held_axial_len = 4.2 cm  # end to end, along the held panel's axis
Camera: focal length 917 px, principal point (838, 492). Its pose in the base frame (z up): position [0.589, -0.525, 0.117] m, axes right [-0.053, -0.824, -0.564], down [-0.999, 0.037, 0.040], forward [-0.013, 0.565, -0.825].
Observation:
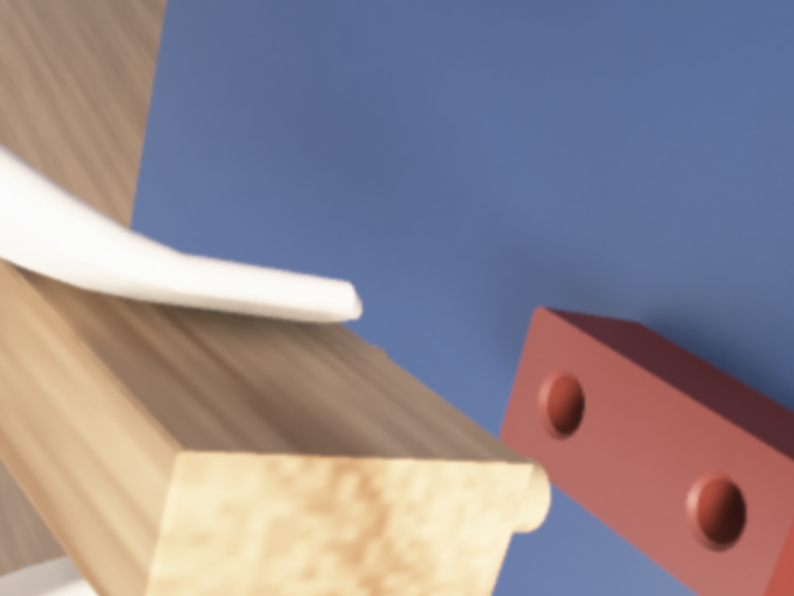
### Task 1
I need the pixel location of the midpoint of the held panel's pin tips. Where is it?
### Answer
(448, 432)

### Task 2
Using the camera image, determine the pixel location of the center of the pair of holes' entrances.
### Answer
(633, 454)

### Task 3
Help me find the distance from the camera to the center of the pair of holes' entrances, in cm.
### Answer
14.1 cm

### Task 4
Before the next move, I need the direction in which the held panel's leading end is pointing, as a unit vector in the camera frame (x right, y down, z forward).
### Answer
[0.55, 0.01, 0.84]

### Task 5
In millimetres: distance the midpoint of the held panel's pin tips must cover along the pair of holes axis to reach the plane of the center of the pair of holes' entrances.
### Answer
25.8 mm

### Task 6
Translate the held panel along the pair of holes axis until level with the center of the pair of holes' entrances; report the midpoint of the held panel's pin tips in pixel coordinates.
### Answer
(601, 434)

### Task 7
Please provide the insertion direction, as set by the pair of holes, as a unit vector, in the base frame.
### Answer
[0.00, 0.00, -1.00]

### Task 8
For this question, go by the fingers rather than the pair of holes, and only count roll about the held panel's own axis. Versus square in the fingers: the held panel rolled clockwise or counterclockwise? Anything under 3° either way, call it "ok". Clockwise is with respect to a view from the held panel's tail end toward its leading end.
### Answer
clockwise

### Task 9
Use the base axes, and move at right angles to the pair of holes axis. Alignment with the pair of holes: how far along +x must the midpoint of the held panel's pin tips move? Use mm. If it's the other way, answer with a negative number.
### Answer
-3.5

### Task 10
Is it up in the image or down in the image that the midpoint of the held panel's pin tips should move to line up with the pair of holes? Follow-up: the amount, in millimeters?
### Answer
3.1 mm down

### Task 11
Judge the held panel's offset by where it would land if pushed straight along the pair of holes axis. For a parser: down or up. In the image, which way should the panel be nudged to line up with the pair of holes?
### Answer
down

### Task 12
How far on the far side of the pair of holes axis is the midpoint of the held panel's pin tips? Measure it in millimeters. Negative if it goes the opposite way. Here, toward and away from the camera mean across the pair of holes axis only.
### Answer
7.0

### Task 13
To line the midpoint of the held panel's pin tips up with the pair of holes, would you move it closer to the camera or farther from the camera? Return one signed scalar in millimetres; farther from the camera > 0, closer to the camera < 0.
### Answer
-7.0

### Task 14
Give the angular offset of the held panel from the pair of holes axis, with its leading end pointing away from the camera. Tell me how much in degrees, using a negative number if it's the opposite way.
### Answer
1

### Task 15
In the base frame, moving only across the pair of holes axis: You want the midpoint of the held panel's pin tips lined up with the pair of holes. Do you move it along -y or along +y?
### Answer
-y

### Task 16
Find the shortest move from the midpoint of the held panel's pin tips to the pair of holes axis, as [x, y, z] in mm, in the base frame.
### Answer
[-3.5, -6.8, 0.0]

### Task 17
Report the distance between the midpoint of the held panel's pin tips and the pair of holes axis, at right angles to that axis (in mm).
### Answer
7.6
